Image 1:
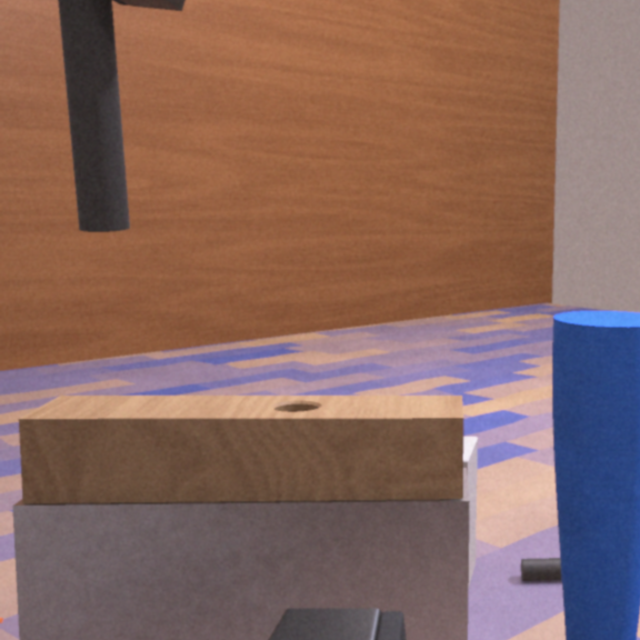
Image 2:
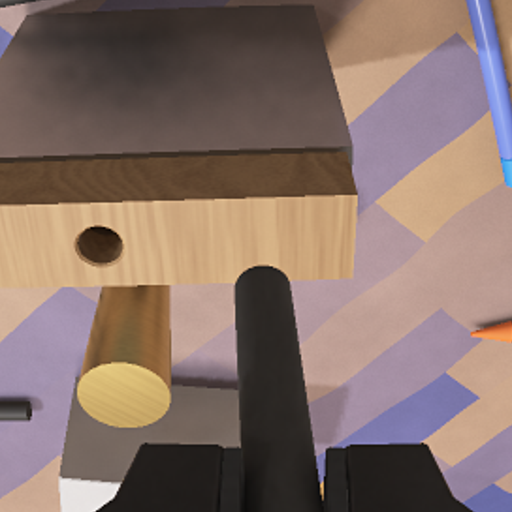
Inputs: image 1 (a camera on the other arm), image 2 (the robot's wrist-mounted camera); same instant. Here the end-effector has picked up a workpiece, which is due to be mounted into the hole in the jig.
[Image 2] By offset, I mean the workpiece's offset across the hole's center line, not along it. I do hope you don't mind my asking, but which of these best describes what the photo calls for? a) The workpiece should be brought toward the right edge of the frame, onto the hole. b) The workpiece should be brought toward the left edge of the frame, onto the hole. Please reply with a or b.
b
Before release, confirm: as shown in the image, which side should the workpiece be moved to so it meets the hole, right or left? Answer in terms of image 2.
Left
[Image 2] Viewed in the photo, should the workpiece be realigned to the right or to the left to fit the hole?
Left
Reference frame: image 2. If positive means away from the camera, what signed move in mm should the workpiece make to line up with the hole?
+23 mm
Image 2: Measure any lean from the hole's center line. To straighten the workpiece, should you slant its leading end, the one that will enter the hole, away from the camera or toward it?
toward
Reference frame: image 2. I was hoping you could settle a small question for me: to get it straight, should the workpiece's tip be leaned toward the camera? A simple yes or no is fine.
Yes
